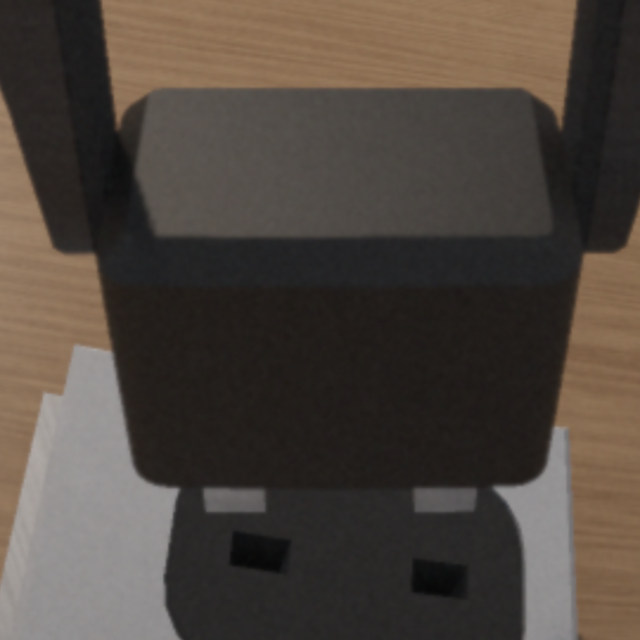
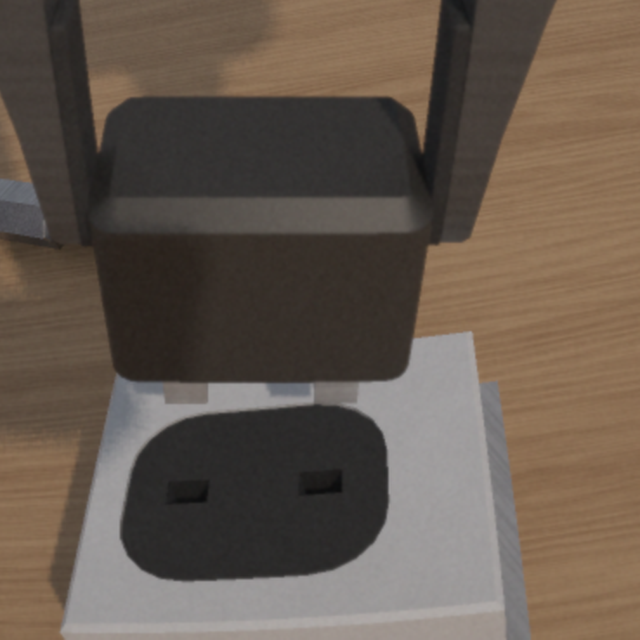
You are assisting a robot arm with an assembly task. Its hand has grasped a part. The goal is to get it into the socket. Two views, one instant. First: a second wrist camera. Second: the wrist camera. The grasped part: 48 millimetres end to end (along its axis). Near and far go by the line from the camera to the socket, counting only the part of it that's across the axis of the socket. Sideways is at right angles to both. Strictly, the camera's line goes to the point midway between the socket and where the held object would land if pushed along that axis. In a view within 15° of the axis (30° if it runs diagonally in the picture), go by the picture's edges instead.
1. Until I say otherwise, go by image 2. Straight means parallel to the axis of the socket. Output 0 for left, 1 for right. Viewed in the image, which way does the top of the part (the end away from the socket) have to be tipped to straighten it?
0
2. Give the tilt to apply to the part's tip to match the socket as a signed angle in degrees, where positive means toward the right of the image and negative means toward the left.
+10°
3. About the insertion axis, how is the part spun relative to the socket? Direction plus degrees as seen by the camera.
CCW 3°
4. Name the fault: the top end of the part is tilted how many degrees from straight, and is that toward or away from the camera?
8 degrees toward the camera
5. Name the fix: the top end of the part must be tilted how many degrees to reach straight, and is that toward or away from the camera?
8 degrees away from the camera
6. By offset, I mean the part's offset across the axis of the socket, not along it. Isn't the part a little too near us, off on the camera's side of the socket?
No
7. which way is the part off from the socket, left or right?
right
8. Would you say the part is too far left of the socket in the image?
No
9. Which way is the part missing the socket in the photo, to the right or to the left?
It's missing it to the right.
